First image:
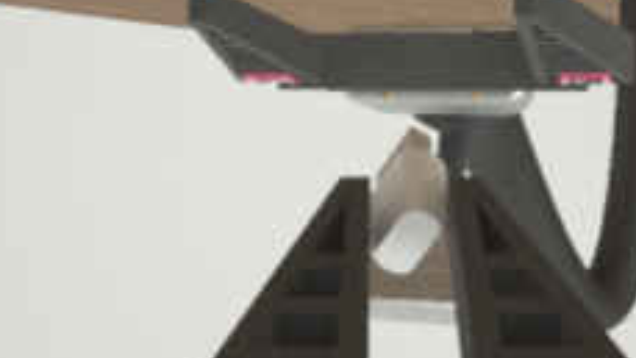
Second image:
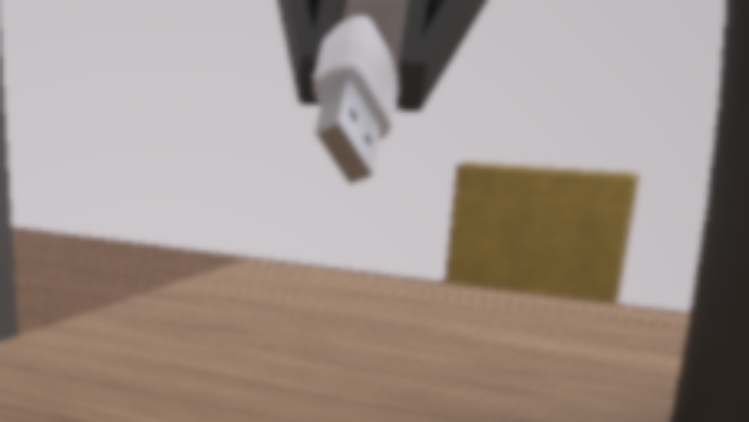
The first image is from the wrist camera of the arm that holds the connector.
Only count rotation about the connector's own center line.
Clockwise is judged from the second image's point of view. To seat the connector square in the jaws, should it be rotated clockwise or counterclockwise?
clockwise
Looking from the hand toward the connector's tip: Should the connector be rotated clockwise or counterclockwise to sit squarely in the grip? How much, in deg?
counterclockwise, 32 degrees
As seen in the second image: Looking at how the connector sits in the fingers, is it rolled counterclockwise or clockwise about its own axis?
counterclockwise
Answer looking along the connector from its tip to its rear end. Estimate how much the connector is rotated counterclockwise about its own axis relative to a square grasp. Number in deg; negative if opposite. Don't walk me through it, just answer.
32
